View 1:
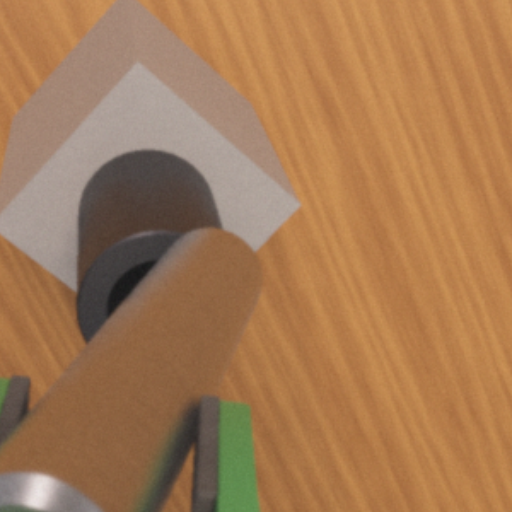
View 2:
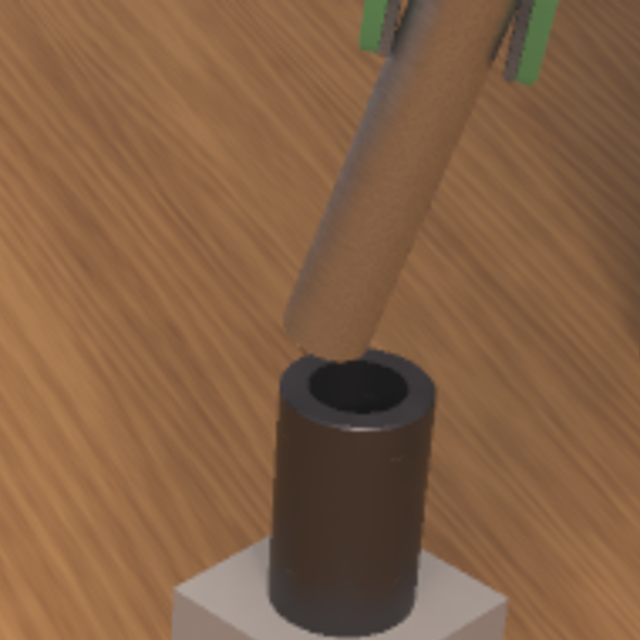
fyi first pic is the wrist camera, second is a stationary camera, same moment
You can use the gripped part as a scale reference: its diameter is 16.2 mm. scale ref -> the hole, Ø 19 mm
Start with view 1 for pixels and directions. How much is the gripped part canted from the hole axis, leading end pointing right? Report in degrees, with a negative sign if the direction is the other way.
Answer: 13.3

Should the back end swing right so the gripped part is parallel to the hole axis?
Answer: yes

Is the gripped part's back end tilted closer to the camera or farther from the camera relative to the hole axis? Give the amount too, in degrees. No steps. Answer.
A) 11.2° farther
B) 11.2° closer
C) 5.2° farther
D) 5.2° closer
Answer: B

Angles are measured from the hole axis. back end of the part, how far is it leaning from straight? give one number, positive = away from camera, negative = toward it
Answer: -11.2°

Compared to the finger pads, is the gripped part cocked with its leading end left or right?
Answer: right

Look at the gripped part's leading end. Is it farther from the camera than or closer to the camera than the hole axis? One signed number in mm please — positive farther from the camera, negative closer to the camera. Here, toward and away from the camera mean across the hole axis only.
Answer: -13

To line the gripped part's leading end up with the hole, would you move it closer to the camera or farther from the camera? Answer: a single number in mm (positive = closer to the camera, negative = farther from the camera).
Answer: -13

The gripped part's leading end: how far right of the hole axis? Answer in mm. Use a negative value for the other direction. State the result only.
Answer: 10

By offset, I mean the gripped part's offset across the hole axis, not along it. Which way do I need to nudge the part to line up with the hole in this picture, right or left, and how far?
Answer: Left, 10 mm
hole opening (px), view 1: (160, 309)
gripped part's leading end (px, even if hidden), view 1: (213, 275)
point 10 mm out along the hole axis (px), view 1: (163, 334)
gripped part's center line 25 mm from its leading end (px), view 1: (184, 321)
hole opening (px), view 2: (358, 386)
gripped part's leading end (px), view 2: (322, 337)
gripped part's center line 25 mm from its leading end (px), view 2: (369, 226)
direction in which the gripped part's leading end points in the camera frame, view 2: [-0.30, 0.61, 0.73]
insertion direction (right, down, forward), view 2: [-0.05, 0.76, 0.65]
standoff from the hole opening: 18 mm
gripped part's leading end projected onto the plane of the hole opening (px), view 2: (316, 424)
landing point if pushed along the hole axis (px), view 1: (203, 233)

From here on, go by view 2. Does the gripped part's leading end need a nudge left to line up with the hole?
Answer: no

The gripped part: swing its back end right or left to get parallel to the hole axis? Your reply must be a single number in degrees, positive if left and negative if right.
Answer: 15.3
